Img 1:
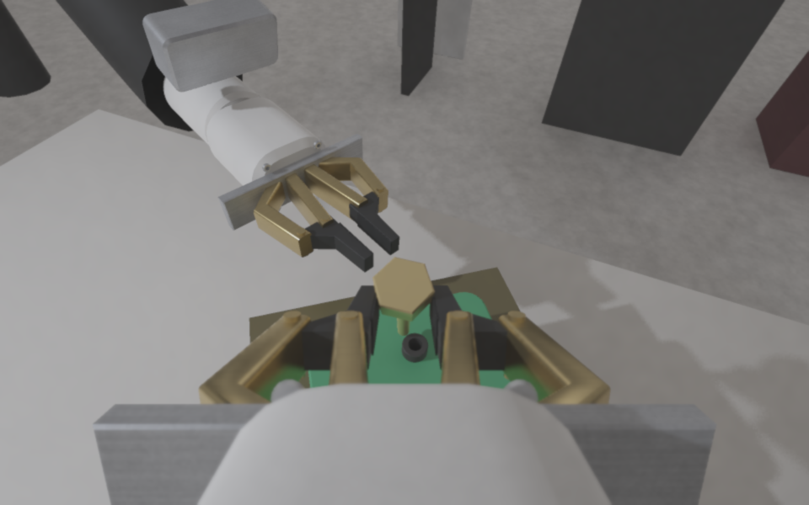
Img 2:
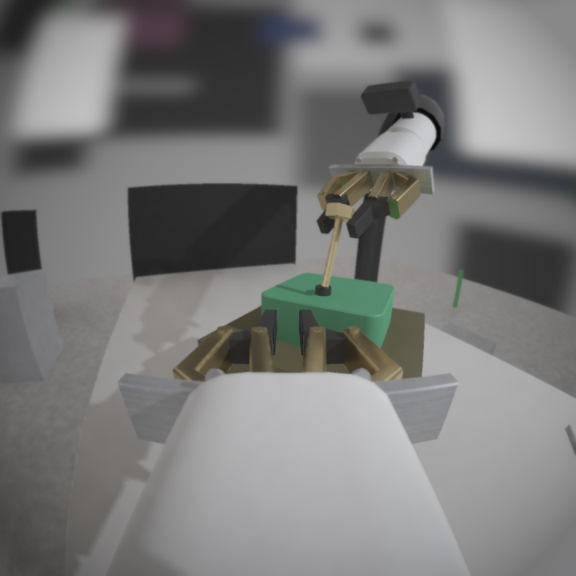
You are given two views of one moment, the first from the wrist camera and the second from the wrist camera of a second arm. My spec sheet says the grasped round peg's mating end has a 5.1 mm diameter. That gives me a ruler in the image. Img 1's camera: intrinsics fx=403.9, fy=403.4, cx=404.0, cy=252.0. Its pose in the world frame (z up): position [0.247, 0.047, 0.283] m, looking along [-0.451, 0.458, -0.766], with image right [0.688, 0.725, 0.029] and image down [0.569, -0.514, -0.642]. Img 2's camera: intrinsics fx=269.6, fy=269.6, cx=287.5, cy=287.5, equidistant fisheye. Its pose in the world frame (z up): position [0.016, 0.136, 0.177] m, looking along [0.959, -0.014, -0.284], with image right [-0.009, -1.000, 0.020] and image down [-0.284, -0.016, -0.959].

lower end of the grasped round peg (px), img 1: (403, 330)
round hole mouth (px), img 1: (415, 344)
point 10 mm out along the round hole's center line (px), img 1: (416, 332)
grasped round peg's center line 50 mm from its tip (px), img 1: (403, 289)
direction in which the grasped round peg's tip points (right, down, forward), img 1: [0.00, 0.43, 0.90]
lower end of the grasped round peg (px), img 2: (324, 286)
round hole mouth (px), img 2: (323, 286)
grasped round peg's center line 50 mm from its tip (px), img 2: (340, 213)
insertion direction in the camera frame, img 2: [-0.02, 0.96, 0.28]
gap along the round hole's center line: 2.0 mm
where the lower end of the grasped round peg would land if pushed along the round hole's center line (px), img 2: (324, 289)
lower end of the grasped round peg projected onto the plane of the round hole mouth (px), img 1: (403, 332)

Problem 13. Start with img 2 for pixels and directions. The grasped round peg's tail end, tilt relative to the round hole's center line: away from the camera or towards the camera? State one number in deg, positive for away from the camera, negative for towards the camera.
11

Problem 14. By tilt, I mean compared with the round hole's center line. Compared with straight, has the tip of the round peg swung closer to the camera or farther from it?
closer

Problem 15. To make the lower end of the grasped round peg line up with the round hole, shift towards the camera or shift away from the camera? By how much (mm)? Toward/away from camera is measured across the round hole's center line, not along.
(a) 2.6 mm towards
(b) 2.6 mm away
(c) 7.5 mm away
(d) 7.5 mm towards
c

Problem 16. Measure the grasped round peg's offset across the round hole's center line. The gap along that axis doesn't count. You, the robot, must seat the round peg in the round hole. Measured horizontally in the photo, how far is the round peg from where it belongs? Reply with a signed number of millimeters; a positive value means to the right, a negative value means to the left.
+0.9 mm

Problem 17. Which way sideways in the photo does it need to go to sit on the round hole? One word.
left

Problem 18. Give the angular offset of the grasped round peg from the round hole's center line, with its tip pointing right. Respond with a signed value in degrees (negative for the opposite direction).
-9

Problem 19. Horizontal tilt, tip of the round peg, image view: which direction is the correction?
Right

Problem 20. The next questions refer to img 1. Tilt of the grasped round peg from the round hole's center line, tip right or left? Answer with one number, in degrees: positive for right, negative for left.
0
